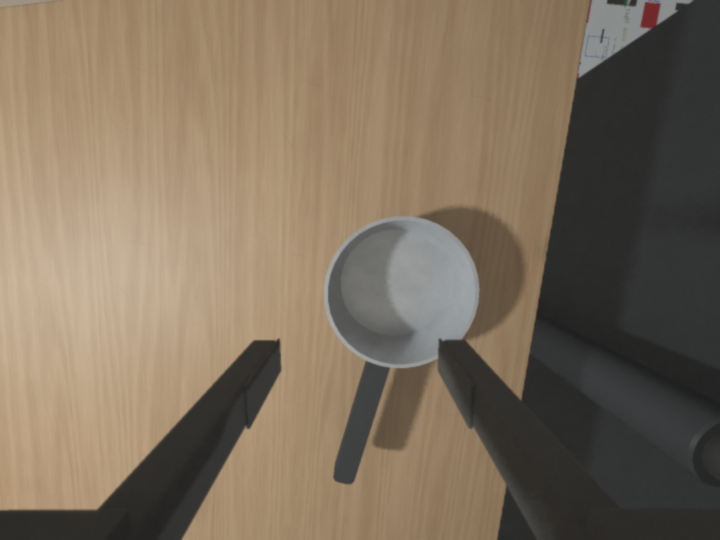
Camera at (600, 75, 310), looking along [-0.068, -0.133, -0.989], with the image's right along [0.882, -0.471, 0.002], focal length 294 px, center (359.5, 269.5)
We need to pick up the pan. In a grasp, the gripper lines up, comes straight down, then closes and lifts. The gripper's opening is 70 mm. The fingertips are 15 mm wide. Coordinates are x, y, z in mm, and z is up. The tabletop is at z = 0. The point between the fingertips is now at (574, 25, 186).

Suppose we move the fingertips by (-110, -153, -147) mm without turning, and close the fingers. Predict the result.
It swings in the fingers, since they grip too far from its center of mass.

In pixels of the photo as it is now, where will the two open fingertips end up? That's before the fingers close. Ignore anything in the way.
(301, 464) and (369, 464)
